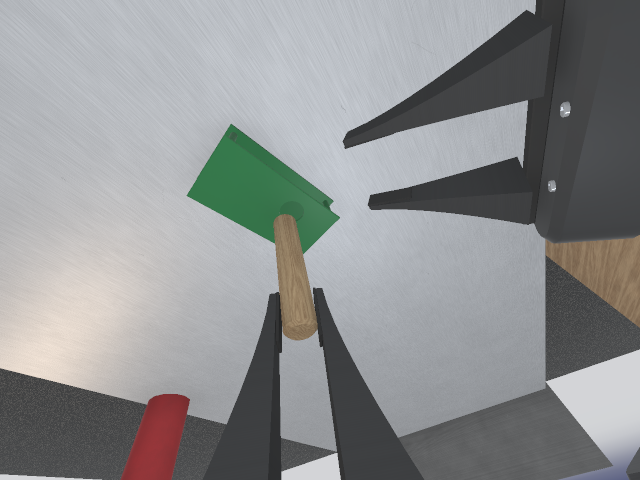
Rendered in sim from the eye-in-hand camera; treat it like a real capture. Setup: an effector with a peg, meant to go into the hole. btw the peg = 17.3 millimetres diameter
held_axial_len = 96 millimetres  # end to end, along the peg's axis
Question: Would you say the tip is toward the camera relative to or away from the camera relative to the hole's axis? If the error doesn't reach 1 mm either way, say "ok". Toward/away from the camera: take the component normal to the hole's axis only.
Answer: away

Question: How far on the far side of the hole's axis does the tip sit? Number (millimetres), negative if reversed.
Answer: +5.9

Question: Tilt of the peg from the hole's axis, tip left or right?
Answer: left

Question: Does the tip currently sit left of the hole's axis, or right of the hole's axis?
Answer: left

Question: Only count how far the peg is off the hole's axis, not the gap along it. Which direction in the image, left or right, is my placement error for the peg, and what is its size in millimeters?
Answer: Left, 6.2 mm

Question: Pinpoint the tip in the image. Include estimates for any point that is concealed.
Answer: (284, 222)

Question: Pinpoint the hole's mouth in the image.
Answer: (291, 211)

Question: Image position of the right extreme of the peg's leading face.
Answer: (293, 221)

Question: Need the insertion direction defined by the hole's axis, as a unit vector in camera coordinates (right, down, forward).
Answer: [-0.14, -0.61, 0.78]

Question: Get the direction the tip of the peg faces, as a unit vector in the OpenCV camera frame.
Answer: [-0.19, -0.60, 0.77]

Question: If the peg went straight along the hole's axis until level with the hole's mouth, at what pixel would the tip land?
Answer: (284, 218)

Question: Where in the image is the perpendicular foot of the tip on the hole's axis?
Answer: (292, 215)

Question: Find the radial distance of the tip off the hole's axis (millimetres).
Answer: 8.6
